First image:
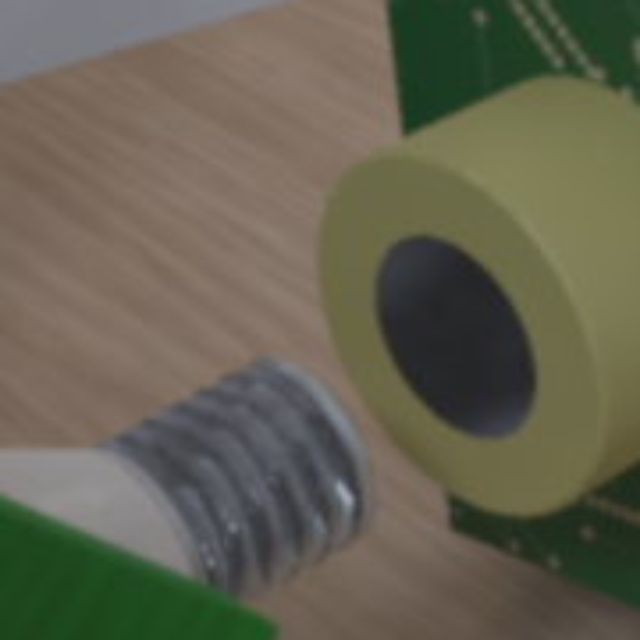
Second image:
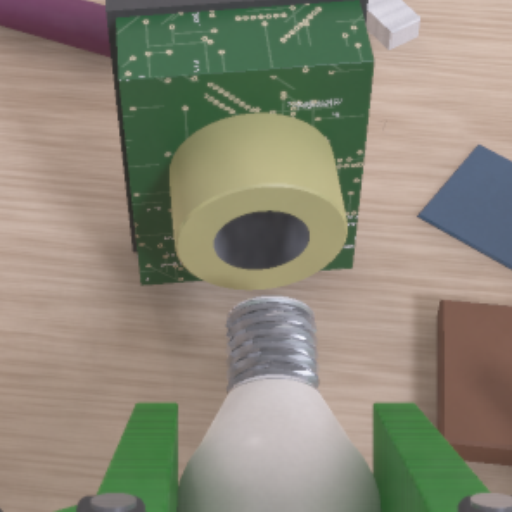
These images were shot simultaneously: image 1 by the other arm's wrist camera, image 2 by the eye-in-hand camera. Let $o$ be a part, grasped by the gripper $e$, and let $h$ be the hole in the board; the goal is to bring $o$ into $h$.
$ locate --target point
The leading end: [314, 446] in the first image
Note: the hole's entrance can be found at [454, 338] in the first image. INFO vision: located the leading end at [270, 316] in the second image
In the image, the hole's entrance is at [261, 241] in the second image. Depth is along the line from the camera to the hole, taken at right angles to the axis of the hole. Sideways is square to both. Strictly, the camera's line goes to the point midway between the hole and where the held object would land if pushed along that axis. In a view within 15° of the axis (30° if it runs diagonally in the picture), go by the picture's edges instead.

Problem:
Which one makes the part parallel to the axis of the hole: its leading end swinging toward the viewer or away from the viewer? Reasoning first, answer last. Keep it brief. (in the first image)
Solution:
If it were straight, the part would be seen about 58° from end-on
It's seen about 64° from end-on
Its back end leans 64 - 58 = 6° away from the viewer, so its leading end points toward the viewer
=> Away
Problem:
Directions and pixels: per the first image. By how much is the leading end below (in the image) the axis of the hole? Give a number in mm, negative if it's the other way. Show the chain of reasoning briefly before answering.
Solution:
Leading end at [314, 446], hole at [454, 338]
Gap along the axis ≈ 12.8 mm
Pushed straight in, it lands at [456, 367]
Its miss has a component of 26.3 px toward the bottom of the picture
Scale that way ≈ 14.53 px/mm
Offset = 26.3 / 14.53 = 1.8 mm
=> +1.8
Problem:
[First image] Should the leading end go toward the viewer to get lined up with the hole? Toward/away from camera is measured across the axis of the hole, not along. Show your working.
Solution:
The first image: leading end at [314, 446], hole at [454, 338]
The second image: leading end at [270, 316], hole at [261, 241]
Let g be the gap along the axis, d the offset away from the first image's camera, and s the offset downward in the first image
s ≈ 1.8 mm
In the first image it looks 11.2 mm out along the axis: 0.82 g + 0.58 d = 11.2
In the second image it looks -0.3 mm across the axis (right is positive): -0.86 d + 0.5 s = -0.3
Solving: g = 12.7 mm, d = 1.4 mm
=> Yes
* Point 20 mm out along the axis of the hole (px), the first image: [222, 464]
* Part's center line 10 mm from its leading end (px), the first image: [185, 518]
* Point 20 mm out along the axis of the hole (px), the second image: [277, 349]
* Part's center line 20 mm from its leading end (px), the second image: [275, 439]
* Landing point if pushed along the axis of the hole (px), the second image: [261, 249]
